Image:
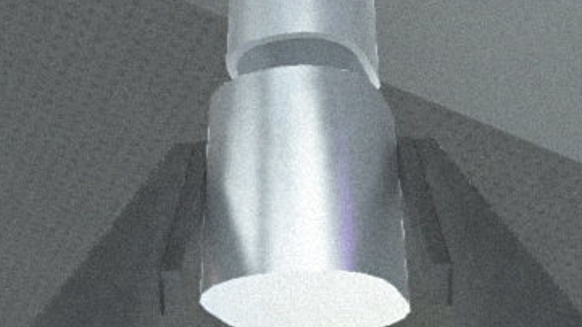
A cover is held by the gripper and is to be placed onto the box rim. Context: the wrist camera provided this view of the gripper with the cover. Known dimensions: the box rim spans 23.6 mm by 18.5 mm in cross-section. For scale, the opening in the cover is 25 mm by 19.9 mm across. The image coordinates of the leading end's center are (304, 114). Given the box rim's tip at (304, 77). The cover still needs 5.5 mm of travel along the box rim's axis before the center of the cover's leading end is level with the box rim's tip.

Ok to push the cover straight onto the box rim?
Yes. It's lined up and straight, so push it straight on.

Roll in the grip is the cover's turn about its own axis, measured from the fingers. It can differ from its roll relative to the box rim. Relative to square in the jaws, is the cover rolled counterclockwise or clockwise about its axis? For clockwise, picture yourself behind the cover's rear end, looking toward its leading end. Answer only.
counterclockwise

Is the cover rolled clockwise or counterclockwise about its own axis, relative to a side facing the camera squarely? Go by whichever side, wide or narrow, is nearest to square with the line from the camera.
counterclockwise
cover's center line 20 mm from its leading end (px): (307, 268)
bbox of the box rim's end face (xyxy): [226, 31, 379, 116]
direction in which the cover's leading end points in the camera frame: [-0.04, -0.81, 0.59]
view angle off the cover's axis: 63.9 deg
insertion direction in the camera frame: [-0.03, -0.81, 0.58]
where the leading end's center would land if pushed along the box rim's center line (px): (303, 77)
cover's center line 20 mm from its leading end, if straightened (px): (306, 268)
